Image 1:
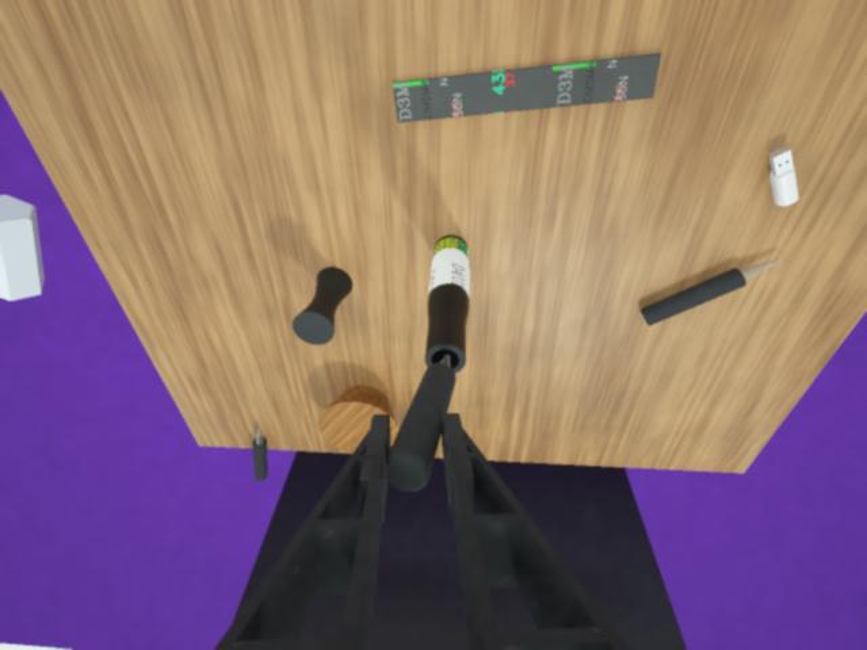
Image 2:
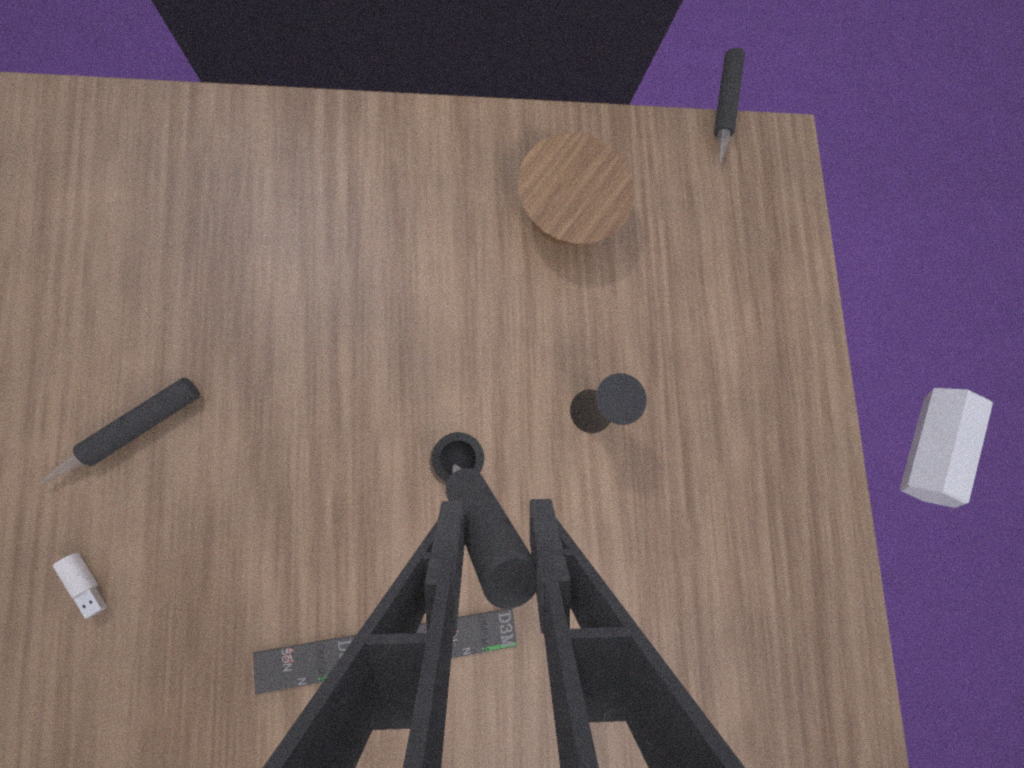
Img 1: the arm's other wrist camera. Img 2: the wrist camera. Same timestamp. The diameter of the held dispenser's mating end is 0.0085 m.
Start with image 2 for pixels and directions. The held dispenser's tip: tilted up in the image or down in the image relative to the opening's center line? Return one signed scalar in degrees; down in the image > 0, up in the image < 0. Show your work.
Tip at [455, 466]
50 mm back along its center line: [481, 519]
If it were straight, that would be at [460, 464]
The difference has a component of 55.3 px down in the image
At about 3.56 px/mm, that's 55.3 / 3.56 = 15.5 mm
Its rear end leans asin(15.5 / 50) = 18° that way, so its tip points up in the image
Answer: -18
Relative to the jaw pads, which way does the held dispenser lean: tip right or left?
left
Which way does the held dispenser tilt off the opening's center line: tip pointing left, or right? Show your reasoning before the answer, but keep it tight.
Tip at [455, 466]
50 mm back along its center line: [481, 519]
If it were straight, that would be at [460, 464]
The difference has a component of 22.4 px right
At about 3.5 px/mm, that's 22.4 / 3.5 = 6.4 mm
Its rear end leans asin(6.4 / 50) = 7° that way, so its tip points left
Answer: left
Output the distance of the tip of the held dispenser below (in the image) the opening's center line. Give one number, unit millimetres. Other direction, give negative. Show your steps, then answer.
Tip at [455, 466], opening at [458, 458]
Gap along the axis ≈ 0.4 mm
Pushed straight in, it lands at [454, 466]
Its miss has a component of 8.2 px down in the image
Scale that way ≈ 2.68 px/mm
Offset = 8.2 / 2.68 = 3.1 mm
Answer: 3.1
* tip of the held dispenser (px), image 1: [448, 356]
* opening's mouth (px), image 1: [445, 360]
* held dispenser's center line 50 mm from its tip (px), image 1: [428, 409]
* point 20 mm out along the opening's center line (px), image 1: [443, 390]
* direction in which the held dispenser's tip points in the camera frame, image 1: [0.18, -0.31, 0.93]
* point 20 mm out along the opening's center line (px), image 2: [460, 456]
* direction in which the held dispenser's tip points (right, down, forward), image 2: [-0.25, -0.16, 0.96]
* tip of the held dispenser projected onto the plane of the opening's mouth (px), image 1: [448, 355]
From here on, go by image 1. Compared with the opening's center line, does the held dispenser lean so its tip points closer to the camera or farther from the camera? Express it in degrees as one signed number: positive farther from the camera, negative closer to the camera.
18
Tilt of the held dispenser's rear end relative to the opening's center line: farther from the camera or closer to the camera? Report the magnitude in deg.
closer, 18°
